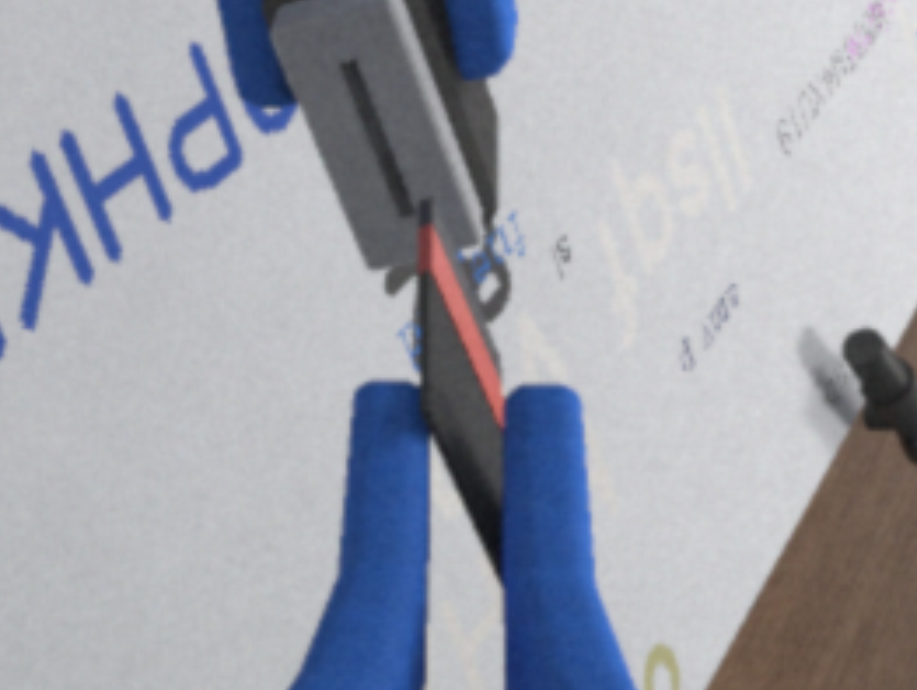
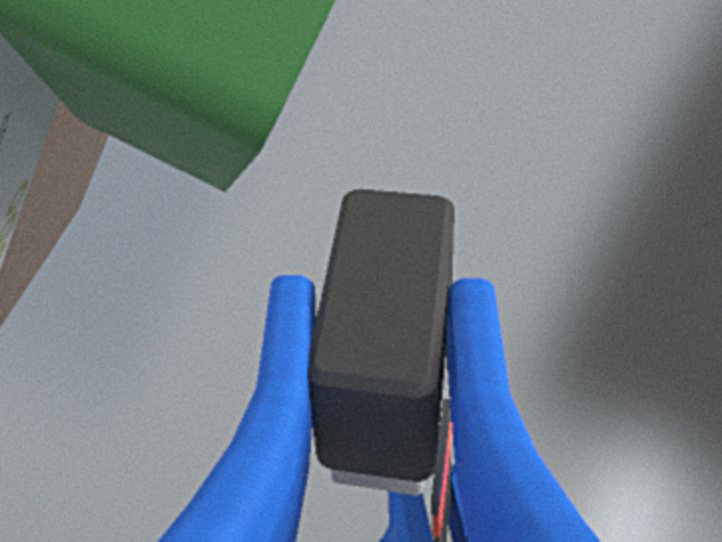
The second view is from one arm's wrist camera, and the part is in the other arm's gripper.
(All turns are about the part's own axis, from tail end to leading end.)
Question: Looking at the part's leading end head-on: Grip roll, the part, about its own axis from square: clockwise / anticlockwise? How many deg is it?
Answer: 20° clockwise

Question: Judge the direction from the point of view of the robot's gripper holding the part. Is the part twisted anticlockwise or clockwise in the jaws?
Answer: anticlockwise

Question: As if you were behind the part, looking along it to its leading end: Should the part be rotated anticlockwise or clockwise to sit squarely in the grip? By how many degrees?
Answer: 20° clockwise
